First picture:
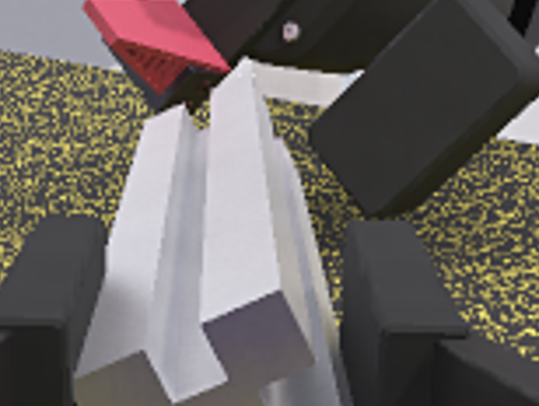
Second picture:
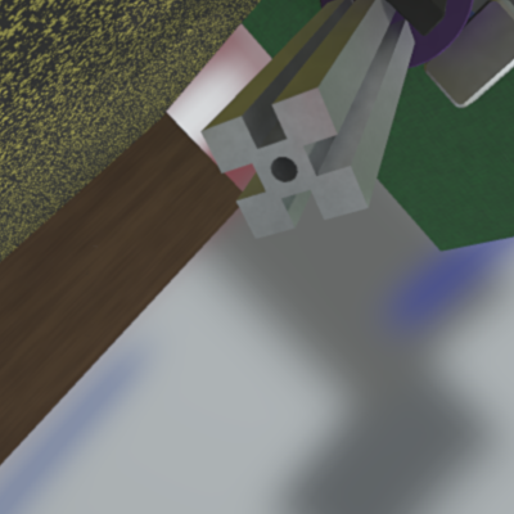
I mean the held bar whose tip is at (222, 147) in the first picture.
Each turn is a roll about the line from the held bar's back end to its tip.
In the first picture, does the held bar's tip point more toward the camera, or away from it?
Away
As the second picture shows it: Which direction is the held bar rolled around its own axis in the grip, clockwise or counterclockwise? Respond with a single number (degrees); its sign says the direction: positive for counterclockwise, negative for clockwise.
-26
